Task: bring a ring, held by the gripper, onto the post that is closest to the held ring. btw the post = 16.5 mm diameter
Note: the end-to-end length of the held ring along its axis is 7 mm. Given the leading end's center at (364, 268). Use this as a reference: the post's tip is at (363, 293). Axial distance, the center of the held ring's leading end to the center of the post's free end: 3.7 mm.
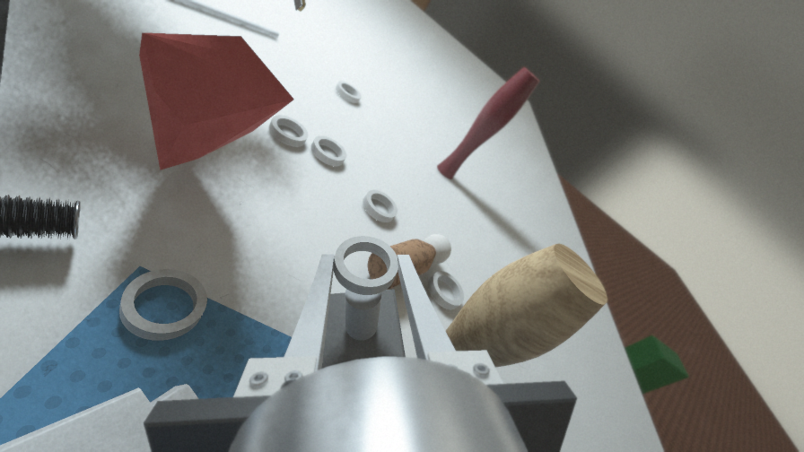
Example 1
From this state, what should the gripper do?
Swing the ring's back end 7 degrees left, pivoting on its leading end. Move the ring 11.1 mm toward the camera. Then push it straight on.
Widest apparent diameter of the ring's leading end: 62 px
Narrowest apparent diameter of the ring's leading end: 49 px
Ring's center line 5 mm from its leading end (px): (366, 262)
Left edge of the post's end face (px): (345, 292)
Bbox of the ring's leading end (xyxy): [333, 245, 395, 295]
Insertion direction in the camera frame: [-0.11, 0.68, 0.73]
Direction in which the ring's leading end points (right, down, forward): [-0.23, 0.69, 0.69]
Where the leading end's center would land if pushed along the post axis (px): (364, 273)
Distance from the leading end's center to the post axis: 11.1 mm
